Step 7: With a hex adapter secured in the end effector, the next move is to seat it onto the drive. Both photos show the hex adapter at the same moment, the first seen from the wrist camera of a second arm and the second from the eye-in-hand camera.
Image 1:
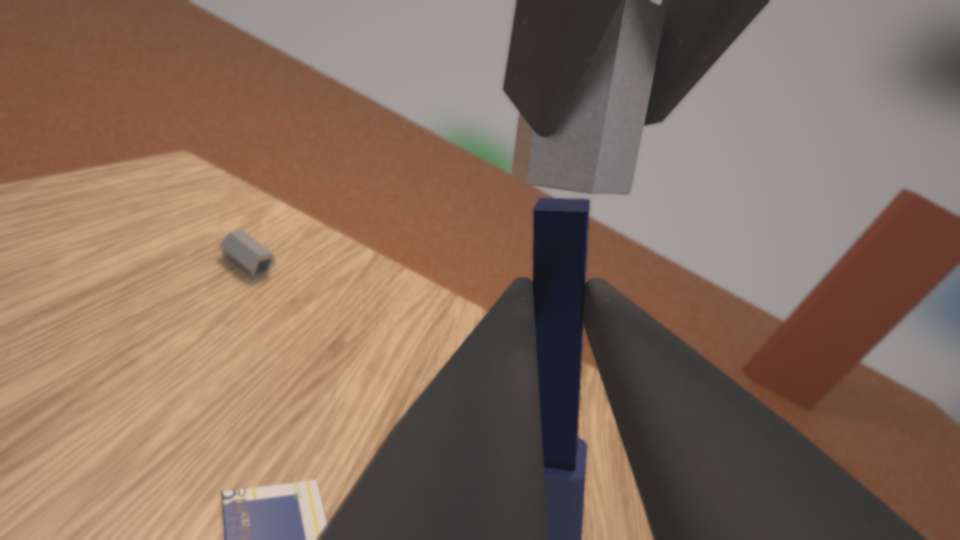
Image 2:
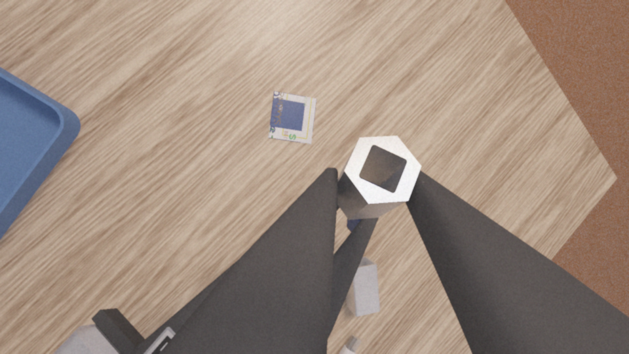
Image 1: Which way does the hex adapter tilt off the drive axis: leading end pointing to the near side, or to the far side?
near side

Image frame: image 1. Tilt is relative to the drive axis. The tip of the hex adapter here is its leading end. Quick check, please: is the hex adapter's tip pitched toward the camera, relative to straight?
Yes

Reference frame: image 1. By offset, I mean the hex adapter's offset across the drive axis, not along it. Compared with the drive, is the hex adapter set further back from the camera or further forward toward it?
Further forward

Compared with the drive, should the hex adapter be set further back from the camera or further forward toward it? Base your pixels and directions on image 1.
Further back

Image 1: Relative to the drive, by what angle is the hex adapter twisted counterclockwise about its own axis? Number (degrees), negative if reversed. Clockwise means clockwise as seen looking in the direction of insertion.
24.1

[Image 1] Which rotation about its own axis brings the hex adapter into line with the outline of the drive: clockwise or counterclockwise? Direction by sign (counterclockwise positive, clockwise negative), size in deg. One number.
-24.1

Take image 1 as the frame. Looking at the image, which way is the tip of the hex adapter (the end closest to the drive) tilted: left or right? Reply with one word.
left

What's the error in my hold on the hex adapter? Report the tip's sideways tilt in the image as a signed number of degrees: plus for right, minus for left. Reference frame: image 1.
-7.2°

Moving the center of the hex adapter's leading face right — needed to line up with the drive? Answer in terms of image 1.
no

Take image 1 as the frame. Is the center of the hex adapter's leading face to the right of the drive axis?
yes
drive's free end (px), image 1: [562, 204]
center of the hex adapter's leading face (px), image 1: [568, 185]
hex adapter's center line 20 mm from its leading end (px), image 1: [584, 87]
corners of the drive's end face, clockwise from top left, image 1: [539, 197], [590, 198], [588, 211], [532, 210]
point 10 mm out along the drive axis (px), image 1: [563, 162]
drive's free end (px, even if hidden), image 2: [374, 177]
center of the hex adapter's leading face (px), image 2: [360, 192]
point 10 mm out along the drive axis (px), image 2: [376, 170]
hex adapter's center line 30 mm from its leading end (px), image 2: [379, 172]
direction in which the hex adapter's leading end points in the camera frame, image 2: [-0.08, 0.28, 0.96]
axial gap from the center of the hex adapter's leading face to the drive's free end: 7 mm
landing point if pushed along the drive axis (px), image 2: [359, 196]
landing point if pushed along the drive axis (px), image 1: [567, 216]

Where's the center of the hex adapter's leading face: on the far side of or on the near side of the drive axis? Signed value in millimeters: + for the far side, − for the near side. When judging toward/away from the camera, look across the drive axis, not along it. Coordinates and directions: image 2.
-11

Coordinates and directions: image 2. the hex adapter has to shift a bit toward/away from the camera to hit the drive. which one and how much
away, 11 mm
